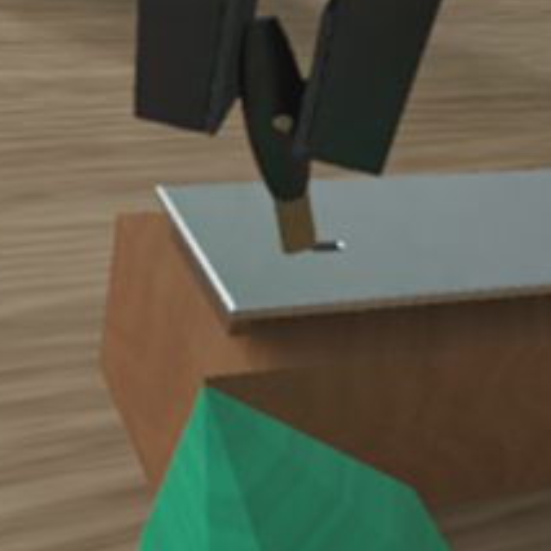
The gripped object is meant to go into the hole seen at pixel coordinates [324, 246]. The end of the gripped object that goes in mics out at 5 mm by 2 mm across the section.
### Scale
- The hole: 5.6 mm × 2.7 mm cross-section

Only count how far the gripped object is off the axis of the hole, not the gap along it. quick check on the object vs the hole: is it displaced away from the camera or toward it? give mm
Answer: toward the camera, 19.0 mm

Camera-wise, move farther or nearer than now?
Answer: Farther

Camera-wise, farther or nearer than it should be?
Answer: Nearer

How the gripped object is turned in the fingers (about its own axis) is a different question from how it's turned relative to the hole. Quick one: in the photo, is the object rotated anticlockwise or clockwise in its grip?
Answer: It's rotated anticlockwise in its grip.

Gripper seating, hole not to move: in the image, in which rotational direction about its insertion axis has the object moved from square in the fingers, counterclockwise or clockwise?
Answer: Counterclockwise

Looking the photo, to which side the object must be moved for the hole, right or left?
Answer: Right

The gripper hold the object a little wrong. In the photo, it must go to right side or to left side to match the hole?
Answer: Right side

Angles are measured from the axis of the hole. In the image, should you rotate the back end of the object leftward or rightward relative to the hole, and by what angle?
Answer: Rightward, 20°
